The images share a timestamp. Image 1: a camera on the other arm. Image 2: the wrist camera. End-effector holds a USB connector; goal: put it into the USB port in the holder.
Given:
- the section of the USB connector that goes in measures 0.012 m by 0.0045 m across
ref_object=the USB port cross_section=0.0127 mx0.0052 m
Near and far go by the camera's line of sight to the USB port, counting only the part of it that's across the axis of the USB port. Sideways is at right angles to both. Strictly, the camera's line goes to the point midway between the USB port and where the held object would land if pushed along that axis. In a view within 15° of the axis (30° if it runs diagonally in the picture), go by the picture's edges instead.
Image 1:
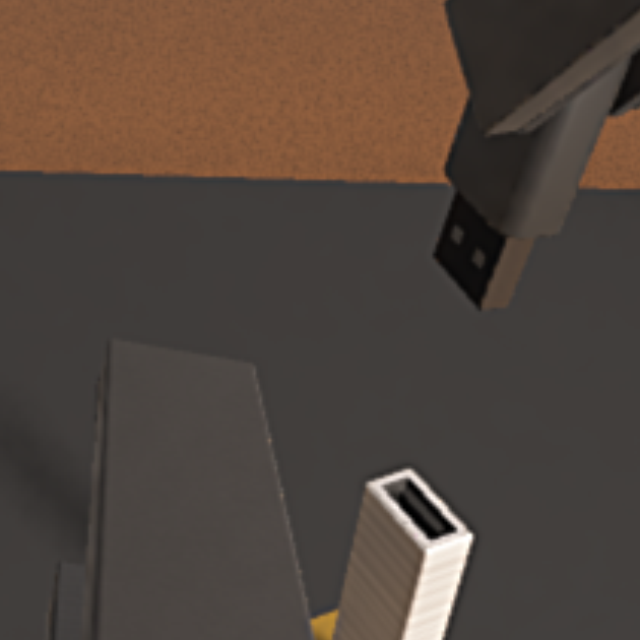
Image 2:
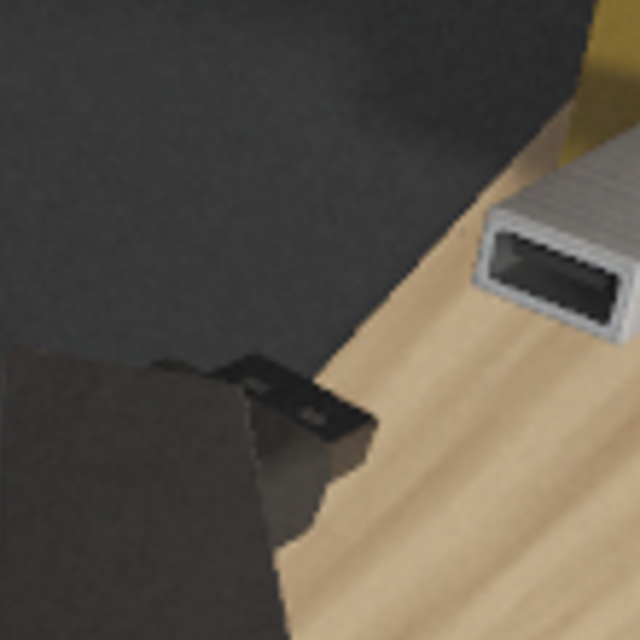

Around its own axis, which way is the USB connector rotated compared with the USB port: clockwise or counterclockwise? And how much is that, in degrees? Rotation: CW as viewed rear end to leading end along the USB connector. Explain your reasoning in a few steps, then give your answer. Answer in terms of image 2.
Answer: Across its leading end, its midline runs from (248, 373) to (373, 442)
Matched to the USB port, that would run from (246, 380) to (375, 435)
So it's rolled about 6° clockwise
So: clockwise, 6°

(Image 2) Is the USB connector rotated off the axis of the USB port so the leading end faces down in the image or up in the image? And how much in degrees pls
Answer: down, 2°

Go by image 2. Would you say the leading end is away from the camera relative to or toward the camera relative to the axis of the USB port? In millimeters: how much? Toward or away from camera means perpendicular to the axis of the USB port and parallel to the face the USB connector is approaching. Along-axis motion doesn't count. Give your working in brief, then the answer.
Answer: Image 2: leading end at (310, 407), USB port at (553, 276)
Image 1: leading end at (468, 282), USB port at (418, 508)
Let g be the gap along the axis, d the offset away from image 2's camera, and s the offset downward in image 2
s ≈ -1.2 mm
In image 2 it looks 21.4 mm out along the axis: 0.53 g + 0.85 d = 21.4
In image 1 it looks 29.6 mm out along the axis: 0.74 g - 0.05 d - 0.67 s = 29.6
Solving: g = 39.0 mm, d = 0.9 mm
So: away, 0.9 mm

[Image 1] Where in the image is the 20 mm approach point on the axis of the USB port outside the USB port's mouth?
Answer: (446, 402)

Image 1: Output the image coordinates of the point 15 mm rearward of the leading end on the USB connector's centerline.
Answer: (507, 180)

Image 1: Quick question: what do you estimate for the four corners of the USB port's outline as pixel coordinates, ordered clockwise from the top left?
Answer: (379, 485), (408, 475), (459, 531), (429, 541)

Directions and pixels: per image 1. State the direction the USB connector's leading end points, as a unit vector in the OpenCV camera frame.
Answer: [-0.16, 0.73, 0.66]

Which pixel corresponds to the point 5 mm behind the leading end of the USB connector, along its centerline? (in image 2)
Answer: (279, 423)

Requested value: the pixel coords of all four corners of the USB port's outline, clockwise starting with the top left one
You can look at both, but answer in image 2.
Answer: (497, 226), (622, 275), (609, 327), (485, 277)

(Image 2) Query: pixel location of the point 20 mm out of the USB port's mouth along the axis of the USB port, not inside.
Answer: (444, 343)

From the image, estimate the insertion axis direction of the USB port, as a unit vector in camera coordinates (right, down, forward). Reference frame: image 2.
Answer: [0.60, -0.35, 0.72]

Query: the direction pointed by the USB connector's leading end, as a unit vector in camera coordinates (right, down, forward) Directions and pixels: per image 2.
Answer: [0.56, -0.27, 0.78]

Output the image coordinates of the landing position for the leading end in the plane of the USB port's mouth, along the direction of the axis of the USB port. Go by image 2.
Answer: (538, 269)

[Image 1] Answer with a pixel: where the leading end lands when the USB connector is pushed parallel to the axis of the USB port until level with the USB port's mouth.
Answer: (413, 501)
